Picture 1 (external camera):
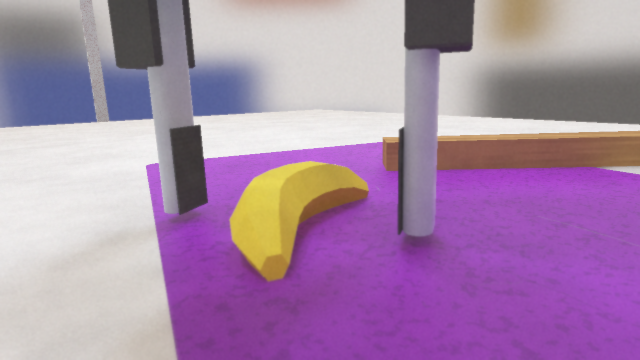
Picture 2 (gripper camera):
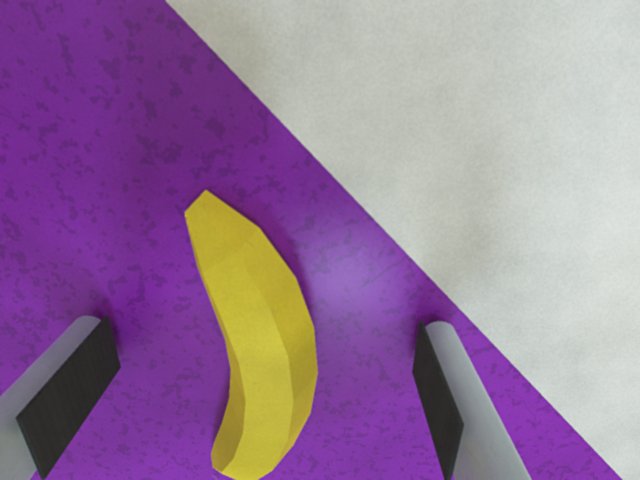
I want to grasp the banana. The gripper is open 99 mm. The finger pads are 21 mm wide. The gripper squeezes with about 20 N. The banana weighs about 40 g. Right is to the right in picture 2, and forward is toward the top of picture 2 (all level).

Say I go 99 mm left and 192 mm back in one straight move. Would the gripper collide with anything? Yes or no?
Yes
